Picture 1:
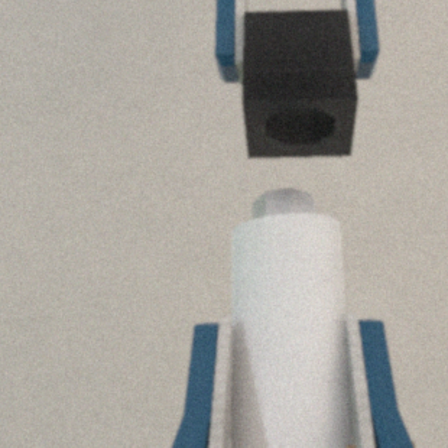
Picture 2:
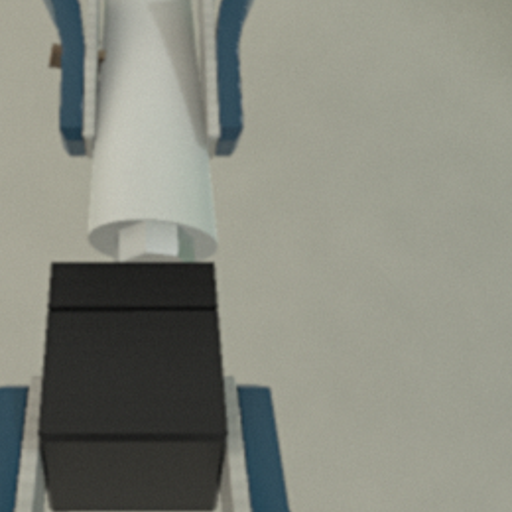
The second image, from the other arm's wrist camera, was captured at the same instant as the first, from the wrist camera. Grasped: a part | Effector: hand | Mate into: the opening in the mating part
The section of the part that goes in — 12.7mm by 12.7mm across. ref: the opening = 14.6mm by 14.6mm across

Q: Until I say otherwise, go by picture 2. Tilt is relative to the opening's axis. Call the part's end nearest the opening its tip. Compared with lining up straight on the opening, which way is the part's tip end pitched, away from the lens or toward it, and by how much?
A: Away from the lens, 2°
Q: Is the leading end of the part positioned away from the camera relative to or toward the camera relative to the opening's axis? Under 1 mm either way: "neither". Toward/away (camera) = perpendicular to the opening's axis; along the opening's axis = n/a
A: Away
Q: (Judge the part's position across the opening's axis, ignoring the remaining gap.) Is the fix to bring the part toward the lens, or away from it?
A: Toward the lens, 10 mm.
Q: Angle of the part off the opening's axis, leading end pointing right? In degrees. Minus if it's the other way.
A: 0
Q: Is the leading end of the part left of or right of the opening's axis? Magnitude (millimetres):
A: Right, 3 mm
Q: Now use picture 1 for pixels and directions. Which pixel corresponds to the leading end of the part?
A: [285, 203]
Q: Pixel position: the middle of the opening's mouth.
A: [299, 130]
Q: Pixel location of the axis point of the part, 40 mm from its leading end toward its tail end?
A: [290, 422]
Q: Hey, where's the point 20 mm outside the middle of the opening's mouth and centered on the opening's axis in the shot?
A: [303, 221]
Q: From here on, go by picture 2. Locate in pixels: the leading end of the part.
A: [153, 274]
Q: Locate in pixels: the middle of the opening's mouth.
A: [132, 306]
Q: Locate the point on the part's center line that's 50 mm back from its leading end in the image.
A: [149, 51]
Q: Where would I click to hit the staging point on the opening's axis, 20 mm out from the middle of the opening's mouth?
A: [132, 194]
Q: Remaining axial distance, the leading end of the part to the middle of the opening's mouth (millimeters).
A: 11 mm
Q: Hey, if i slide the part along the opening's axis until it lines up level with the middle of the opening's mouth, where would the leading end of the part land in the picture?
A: [155, 340]
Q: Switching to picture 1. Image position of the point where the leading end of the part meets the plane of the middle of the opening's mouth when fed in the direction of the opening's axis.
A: [284, 154]
